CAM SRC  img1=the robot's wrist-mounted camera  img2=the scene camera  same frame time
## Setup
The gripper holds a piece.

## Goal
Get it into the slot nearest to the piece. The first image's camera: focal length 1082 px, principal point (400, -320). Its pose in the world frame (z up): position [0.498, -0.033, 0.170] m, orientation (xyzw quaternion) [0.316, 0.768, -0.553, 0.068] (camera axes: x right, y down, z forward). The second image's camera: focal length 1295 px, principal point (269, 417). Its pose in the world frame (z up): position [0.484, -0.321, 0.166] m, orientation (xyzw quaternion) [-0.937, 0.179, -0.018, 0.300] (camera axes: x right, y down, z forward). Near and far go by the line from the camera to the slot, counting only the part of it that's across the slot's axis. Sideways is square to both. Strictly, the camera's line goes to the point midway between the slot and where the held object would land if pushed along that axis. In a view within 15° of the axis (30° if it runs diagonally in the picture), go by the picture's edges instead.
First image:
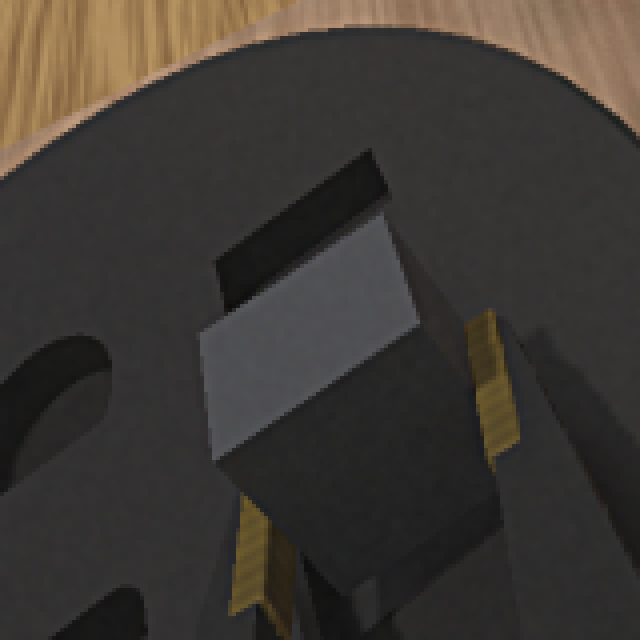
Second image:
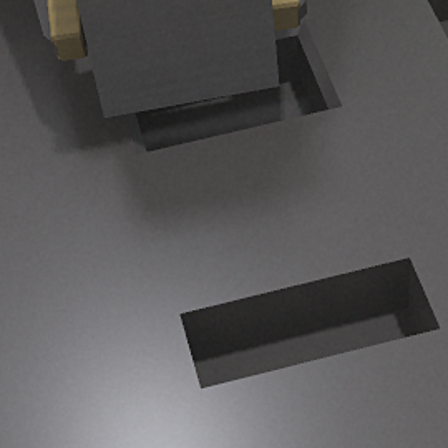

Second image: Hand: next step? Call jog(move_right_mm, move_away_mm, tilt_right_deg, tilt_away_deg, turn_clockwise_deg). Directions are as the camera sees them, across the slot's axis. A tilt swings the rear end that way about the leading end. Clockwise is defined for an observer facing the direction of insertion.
jog(6.2, -0.3, 0, 0, -4)

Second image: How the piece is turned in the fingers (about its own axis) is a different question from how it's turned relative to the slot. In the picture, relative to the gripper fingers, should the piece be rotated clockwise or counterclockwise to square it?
It should be rotated clockwise.
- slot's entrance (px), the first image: (395, 503)
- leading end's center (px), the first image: (418, 465)
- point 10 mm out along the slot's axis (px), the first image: (362, 466)
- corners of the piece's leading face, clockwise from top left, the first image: (316, 464), (484, 350), (531, 467), (343, 596)
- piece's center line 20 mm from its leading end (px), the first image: (352, 387)
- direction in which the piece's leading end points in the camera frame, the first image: [0.45, 0.81, 0.38]
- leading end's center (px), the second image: (184, 66)
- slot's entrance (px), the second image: (223, 83)
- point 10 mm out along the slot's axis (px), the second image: (217, 37)
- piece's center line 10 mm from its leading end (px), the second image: (176, 18)
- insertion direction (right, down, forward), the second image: [0.07, 0.57, 0.82]
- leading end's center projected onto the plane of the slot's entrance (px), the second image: (187, 87)
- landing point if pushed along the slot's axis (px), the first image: (433, 483)
